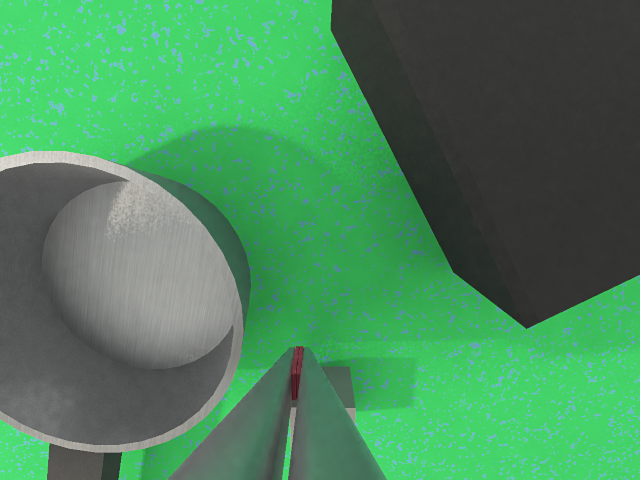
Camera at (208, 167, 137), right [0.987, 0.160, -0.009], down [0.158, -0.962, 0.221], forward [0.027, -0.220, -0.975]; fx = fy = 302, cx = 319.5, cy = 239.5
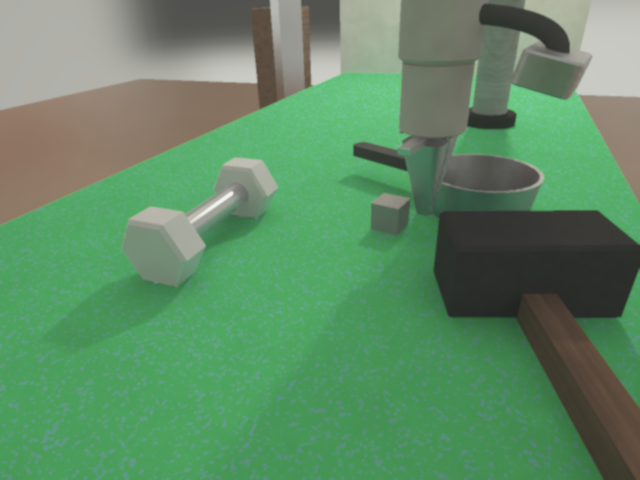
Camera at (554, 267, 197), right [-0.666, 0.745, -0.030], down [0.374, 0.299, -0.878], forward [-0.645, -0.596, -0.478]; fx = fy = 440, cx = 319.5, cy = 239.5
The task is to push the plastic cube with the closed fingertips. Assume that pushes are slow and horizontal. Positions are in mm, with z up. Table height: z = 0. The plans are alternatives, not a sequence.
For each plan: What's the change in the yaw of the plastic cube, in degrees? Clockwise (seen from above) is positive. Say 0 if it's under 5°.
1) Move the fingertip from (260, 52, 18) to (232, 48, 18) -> 22
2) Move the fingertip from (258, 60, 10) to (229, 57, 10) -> 0
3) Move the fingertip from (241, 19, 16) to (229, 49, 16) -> 0
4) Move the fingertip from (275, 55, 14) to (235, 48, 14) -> 17
